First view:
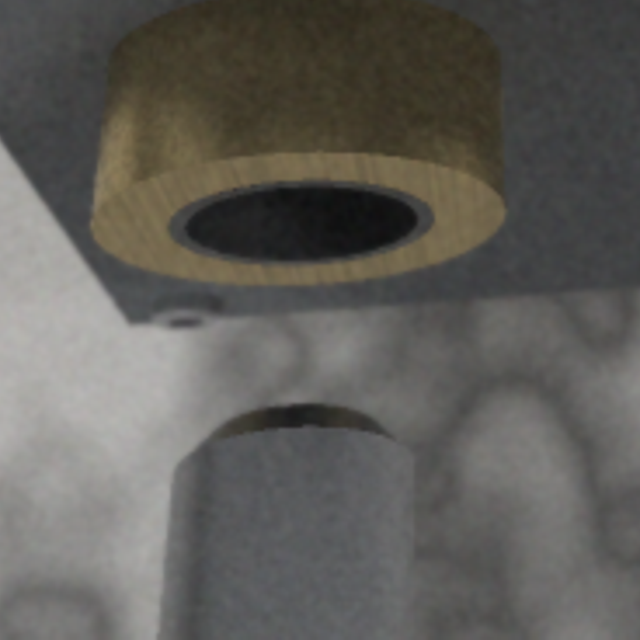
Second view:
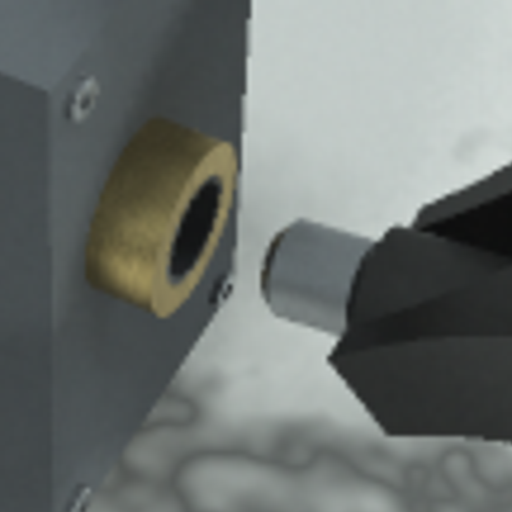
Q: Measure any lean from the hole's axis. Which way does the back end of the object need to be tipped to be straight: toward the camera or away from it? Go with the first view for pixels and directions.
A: The back end needs to be tipped away from the camera.
